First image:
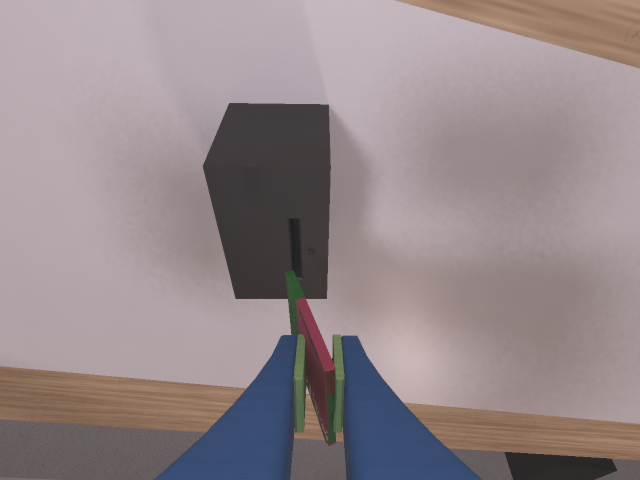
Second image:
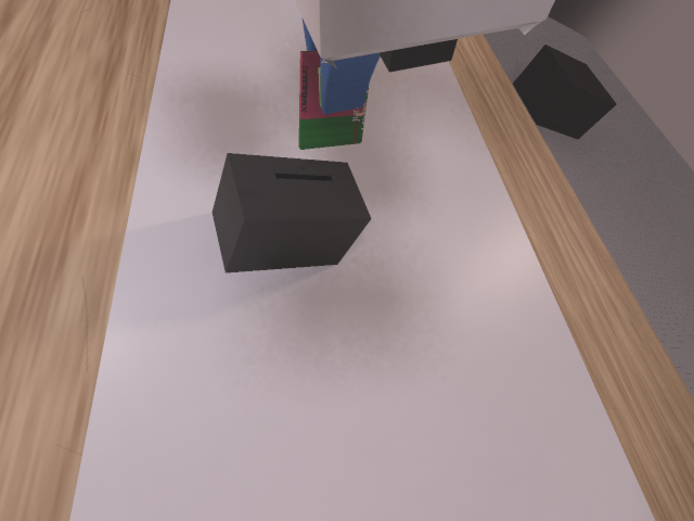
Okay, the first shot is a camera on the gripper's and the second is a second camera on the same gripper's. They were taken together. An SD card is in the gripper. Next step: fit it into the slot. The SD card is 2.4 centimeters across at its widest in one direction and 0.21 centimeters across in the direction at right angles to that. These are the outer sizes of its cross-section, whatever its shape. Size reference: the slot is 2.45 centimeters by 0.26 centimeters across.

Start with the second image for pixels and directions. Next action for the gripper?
Tilt the SD card's back end 21° right and 7° to the near side, pivoting on its leading end. Shift the SD card 3.3 mm left and 2.1 mm to the near side. Then guide it straight in.
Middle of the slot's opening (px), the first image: (295, 251)
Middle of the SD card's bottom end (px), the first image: (292, 307)
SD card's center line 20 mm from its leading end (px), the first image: (313, 364)
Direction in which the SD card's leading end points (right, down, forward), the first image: [-0.31, -0.49, 0.81]
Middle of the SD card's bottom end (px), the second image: (330, 145)
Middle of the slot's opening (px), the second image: (305, 176)
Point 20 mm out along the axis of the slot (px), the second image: (324, 138)
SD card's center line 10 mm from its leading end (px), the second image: (332, 119)
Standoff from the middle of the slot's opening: 17.1 mm
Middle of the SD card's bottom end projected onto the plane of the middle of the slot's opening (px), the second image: (314, 177)
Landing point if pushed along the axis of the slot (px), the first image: (295, 260)
